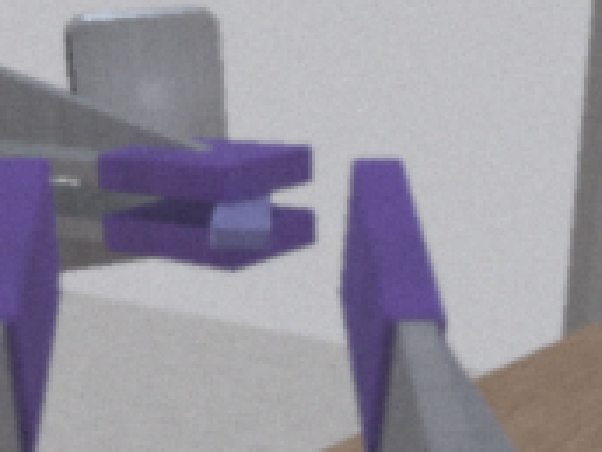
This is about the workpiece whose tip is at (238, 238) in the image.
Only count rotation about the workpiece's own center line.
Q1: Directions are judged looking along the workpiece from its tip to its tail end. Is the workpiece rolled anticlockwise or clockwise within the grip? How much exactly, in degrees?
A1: 6° clockwise

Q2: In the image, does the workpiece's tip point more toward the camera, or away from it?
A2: Toward

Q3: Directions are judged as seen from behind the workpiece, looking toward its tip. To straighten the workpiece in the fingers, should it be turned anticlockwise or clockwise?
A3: Clockwise
